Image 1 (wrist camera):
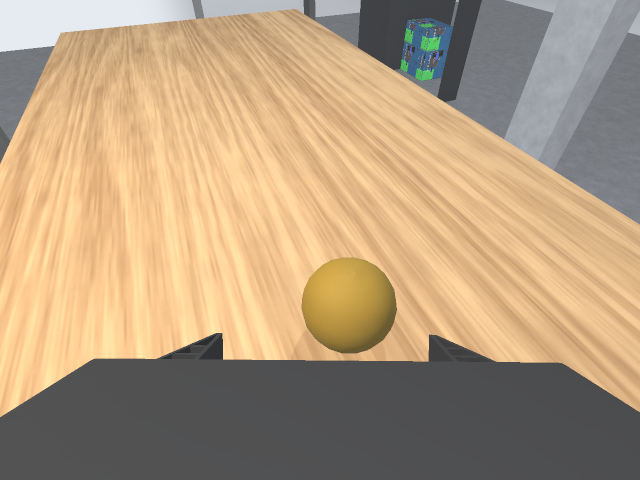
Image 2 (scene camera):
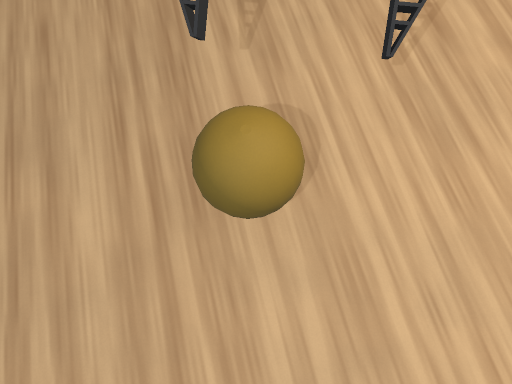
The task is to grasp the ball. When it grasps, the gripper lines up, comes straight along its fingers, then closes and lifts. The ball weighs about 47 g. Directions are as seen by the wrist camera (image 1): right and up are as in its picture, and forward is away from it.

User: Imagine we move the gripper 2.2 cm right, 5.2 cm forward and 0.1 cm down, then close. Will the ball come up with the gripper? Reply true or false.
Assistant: true

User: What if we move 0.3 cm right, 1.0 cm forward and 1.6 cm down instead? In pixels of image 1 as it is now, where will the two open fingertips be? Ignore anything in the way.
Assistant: [235, 381] and [427, 383]

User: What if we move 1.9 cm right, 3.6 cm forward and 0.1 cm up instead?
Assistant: [279, 327] and [444, 329]

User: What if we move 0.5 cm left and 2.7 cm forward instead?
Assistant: [228, 335] and [401, 336]

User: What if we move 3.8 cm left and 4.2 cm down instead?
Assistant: [130, 454] and [335, 456]
